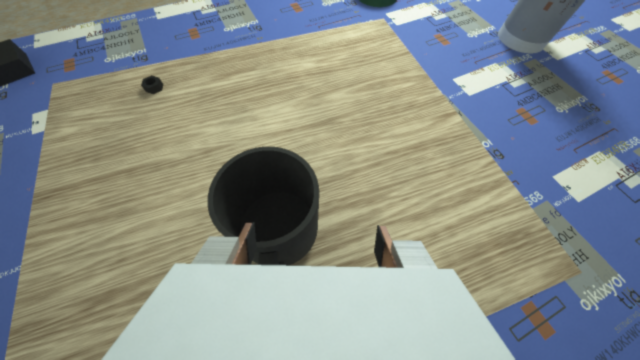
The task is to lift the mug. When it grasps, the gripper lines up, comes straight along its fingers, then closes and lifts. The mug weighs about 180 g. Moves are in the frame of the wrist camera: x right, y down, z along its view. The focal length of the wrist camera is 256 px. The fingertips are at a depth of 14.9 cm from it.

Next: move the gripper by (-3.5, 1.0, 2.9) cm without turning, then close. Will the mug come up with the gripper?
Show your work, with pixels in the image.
Open fingertips: (216, 241) and (316, 243)
Their height above the table: 5.2 cm
Way in: clear.
The fingers overlap it by 3.0 cm from their tips.
Width at the pads: 5.7 cm
Once gripped, the pads press on it about 15° from head-on.
Weight: about 180 g
Center of mass: (273, 221)
The pads can hold that.
Answer: Yes

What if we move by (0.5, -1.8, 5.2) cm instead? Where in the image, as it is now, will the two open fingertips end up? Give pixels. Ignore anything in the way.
(278, 198) and (367, 200)

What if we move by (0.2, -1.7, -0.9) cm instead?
(254, 207) and (382, 210)

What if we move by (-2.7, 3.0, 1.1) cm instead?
(216, 280) and (328, 282)

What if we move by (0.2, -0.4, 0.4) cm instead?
(259, 228) and (377, 231)
